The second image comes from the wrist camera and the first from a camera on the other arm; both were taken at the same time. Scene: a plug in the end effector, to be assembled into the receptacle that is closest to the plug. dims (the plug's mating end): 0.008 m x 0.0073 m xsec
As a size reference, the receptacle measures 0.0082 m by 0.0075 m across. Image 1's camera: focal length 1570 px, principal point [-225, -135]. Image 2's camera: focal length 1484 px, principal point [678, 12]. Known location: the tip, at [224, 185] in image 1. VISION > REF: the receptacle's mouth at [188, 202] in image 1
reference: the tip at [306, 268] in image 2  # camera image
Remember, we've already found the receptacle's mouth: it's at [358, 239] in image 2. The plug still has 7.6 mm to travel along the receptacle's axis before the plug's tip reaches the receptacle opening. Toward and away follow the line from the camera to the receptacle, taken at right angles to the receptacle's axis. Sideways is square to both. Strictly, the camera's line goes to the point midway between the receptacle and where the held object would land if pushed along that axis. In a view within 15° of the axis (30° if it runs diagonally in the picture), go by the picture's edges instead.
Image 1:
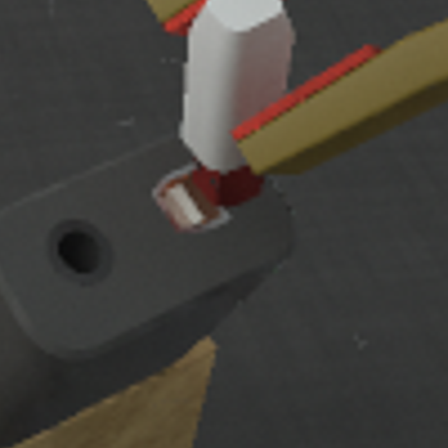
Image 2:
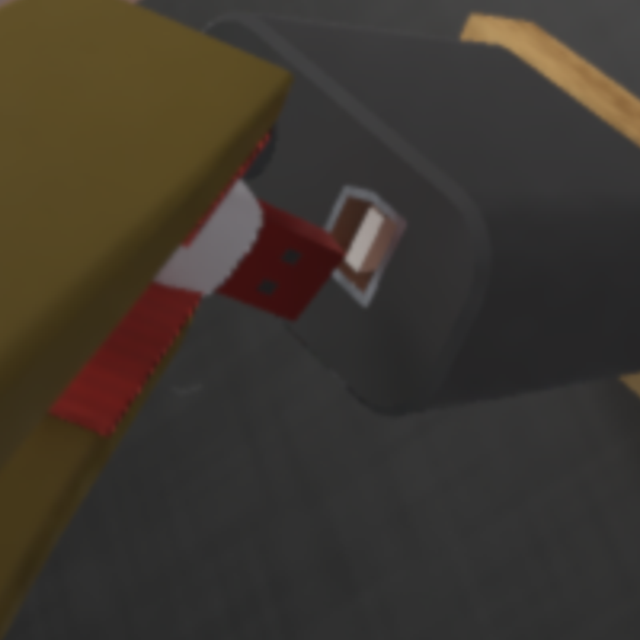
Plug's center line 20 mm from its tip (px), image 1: [233, 103]
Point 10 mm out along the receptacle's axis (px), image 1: [213, 173]
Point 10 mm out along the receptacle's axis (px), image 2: [283, 242]
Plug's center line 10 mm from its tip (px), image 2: [229, 235]
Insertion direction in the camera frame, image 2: [0.54, 0.10, 0.83]
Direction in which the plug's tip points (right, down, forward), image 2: [0.52, 0.43, 0.74]
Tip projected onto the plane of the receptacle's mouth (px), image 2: [363, 265]
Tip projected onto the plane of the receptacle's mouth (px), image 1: [204, 207]
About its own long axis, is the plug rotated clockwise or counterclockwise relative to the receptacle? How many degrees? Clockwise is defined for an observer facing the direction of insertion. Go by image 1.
1.3° clockwise
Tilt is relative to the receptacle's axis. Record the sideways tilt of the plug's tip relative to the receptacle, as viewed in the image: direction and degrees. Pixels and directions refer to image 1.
Right, 18.9°
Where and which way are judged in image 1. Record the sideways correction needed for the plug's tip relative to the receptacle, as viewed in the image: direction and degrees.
Left, 18.9°
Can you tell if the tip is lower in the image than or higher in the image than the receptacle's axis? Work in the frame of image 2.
Lower
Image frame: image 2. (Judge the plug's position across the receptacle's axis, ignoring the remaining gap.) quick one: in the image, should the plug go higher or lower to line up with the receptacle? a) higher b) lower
a
